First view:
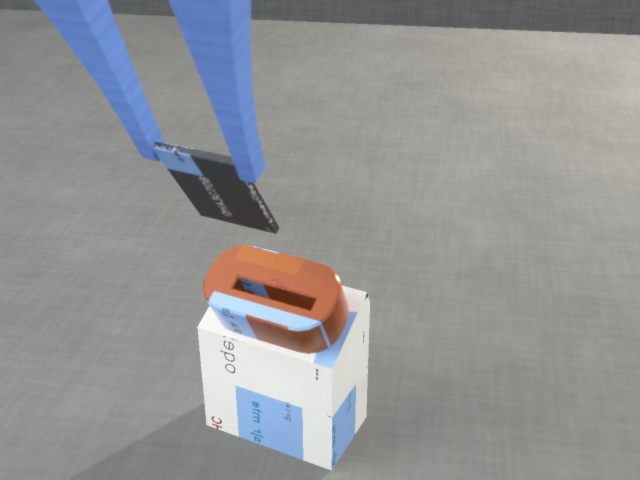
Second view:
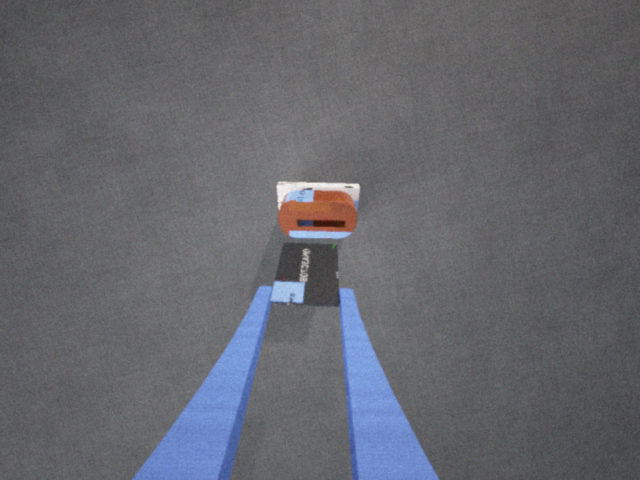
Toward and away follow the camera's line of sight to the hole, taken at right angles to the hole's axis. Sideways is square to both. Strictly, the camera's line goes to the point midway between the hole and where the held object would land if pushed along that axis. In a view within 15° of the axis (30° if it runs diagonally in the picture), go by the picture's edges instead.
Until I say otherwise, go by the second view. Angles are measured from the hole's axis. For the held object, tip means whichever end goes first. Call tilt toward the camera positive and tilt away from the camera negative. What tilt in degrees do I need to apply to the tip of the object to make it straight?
-6.1°
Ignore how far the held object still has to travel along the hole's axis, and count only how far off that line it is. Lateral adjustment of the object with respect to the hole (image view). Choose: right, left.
Right
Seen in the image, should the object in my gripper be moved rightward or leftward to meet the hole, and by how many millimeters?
Rightward, 5.1 mm
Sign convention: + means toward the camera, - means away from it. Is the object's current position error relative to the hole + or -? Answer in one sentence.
The error is +.
